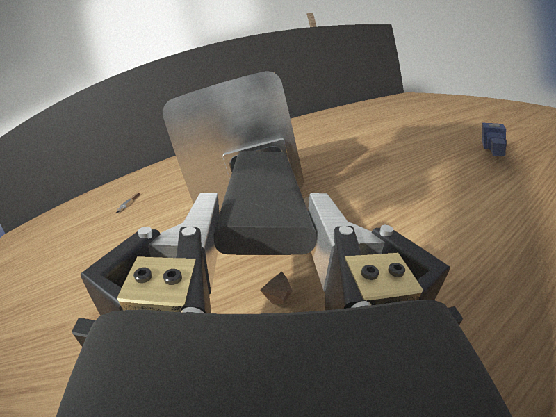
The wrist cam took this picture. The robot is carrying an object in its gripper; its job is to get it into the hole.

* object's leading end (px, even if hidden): (262, 159)
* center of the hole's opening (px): (256, 161)
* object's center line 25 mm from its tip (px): (262, 168)
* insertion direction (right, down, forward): [-0.07, -0.42, 0.91]

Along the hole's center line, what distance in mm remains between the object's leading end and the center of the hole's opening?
Unclear from nearly end-on: roughly 0 to 14 mm. A look from the side would settle it.
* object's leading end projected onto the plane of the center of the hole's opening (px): (262, 158)
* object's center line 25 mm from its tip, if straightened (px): (262, 168)

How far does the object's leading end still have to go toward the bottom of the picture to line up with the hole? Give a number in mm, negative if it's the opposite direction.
2

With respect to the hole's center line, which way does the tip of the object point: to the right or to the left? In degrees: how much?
0°

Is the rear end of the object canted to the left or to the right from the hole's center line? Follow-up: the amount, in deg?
0°

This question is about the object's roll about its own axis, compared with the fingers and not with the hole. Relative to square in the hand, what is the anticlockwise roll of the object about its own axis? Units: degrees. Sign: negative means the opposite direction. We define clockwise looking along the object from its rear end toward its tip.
0

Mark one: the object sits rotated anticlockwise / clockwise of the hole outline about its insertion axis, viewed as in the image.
clockwise

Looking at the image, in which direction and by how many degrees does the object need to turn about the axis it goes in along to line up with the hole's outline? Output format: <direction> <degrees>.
counterclockwise 16

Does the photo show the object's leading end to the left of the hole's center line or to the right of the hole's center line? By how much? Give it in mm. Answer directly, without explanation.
right, 4 mm
